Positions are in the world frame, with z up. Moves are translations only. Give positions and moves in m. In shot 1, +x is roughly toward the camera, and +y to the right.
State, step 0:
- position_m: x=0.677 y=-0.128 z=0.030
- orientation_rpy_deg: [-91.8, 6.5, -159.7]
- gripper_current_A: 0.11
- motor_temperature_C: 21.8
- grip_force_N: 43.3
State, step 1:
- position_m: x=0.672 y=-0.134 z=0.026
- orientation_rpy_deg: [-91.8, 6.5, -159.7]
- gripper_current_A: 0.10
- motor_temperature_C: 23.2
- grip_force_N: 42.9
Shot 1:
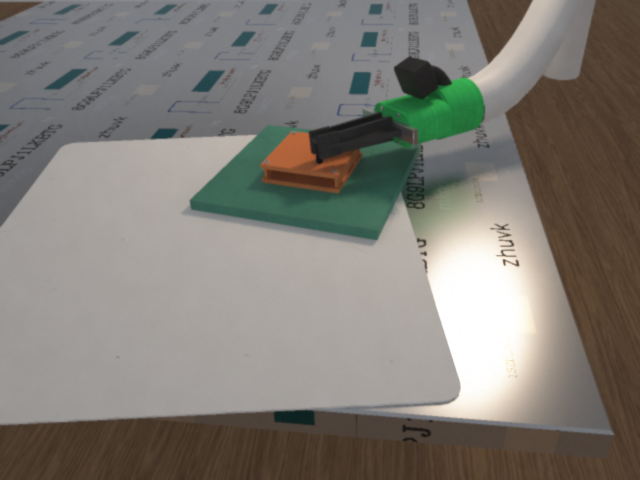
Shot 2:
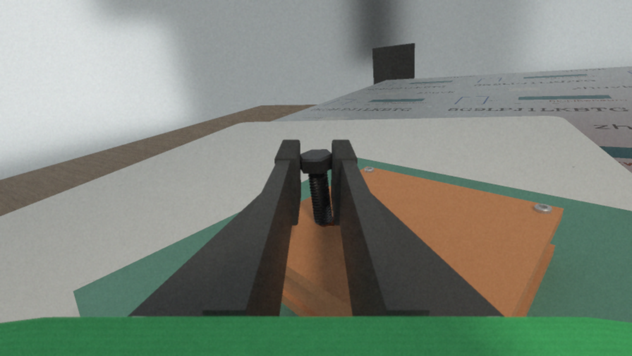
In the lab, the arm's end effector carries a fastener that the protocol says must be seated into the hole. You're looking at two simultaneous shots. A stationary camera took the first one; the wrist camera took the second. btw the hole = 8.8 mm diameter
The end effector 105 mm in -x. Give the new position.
x=0.567 y=-0.134 z=0.026
